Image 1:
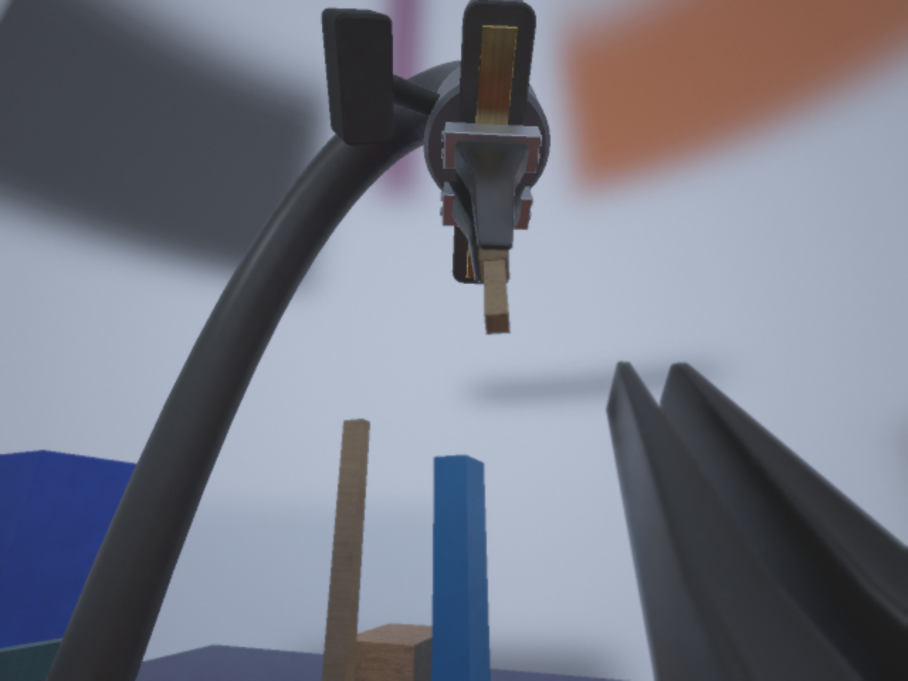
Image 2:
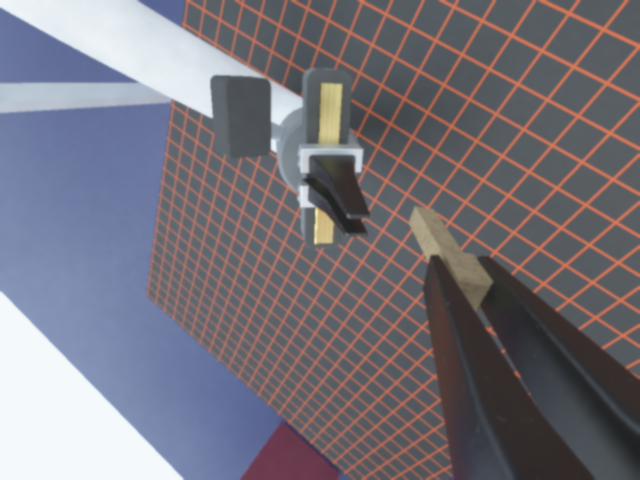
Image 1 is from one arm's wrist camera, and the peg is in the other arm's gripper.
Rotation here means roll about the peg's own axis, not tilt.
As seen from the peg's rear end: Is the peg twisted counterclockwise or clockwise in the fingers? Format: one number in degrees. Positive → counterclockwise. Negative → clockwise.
-9

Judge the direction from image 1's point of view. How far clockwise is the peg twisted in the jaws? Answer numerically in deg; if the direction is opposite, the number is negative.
-9
